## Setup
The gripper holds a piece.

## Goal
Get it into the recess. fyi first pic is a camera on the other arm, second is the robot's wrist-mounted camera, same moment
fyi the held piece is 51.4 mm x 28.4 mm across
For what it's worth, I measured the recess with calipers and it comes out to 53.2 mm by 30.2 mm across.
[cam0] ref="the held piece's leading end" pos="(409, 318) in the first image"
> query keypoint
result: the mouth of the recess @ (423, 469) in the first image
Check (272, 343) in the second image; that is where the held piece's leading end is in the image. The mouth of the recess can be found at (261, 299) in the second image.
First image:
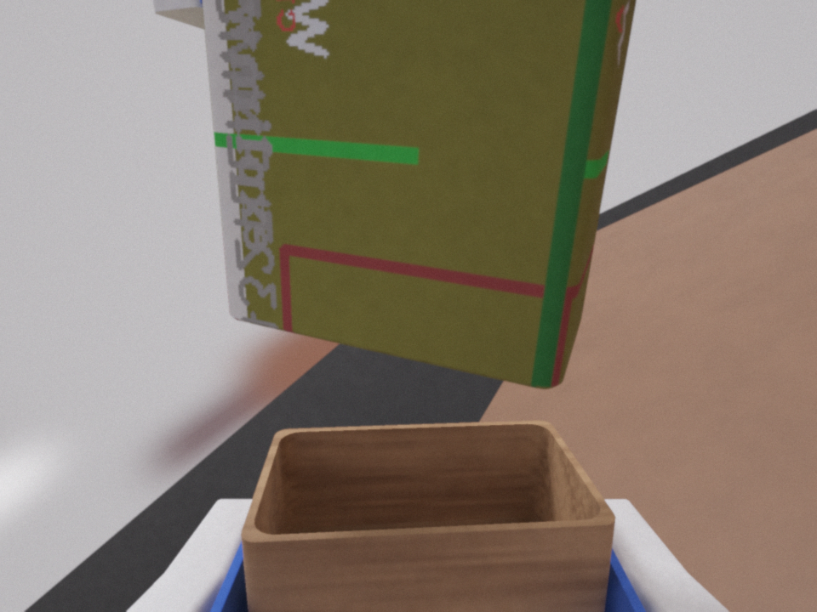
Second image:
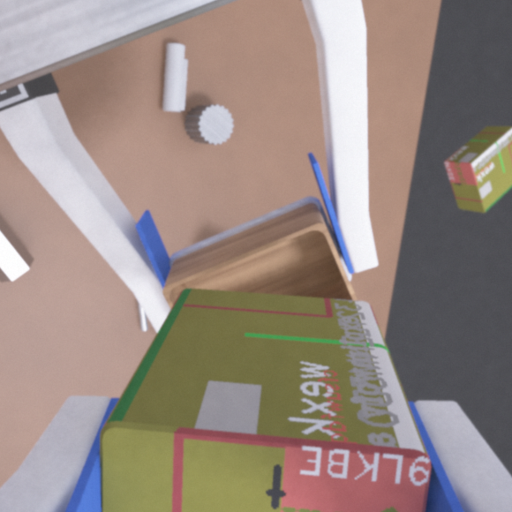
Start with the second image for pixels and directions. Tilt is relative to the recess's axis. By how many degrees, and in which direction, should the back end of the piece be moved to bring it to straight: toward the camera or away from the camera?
5°, away from the camera
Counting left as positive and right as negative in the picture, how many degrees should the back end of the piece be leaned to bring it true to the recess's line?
-4°
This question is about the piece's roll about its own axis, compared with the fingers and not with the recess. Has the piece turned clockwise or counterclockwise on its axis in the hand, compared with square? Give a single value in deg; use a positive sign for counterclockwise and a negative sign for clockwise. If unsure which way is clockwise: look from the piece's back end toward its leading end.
-2
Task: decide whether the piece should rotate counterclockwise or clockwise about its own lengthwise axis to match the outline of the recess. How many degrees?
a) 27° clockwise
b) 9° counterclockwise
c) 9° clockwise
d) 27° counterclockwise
d
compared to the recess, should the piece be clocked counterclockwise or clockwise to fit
counterclockwise
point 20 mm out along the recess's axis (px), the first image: (424, 362)
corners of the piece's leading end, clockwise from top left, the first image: (228, 318), (320, 272), (577, 318), (554, 392)
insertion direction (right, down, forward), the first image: [0.00, 0.96, 0.26]
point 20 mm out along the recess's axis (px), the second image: (262, 330)
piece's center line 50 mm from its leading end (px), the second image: (262, 463)
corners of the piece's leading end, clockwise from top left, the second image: (182, 288), (370, 303), (360, 396), (179, 380)
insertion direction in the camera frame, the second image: [0.01, -0.28, 0.96]
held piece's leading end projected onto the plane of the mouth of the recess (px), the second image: (269, 298)
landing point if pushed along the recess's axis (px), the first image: (409, 467)
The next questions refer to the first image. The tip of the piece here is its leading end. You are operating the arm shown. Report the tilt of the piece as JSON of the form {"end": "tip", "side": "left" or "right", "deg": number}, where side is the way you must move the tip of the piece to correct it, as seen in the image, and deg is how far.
{"end": "tip", "side": "right", "deg": 2}
